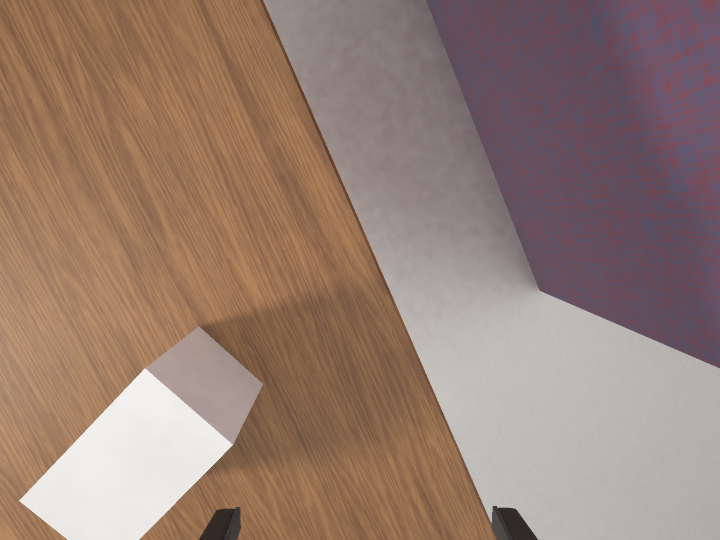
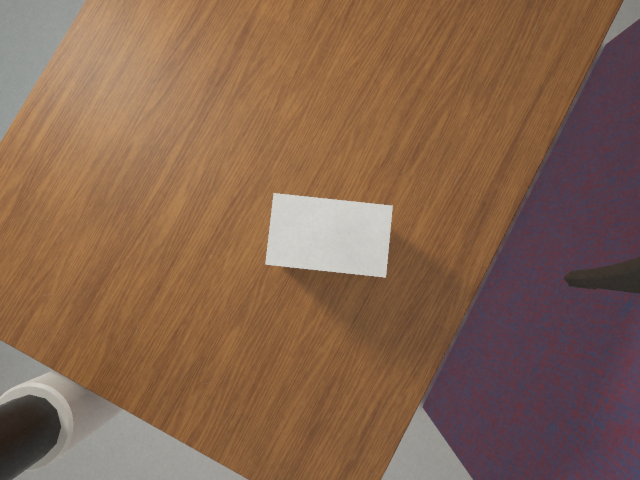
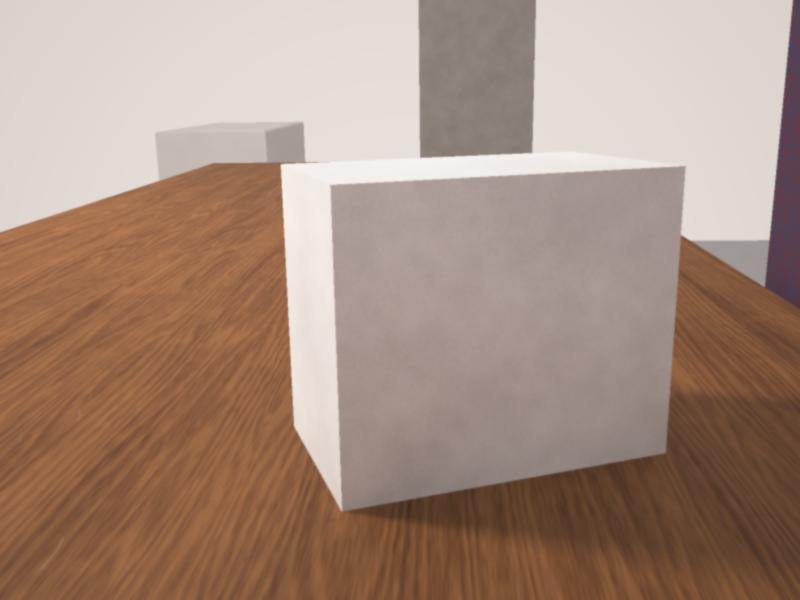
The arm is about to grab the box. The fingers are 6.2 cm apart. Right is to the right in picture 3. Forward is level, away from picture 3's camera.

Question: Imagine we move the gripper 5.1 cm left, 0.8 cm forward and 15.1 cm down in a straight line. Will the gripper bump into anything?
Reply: No
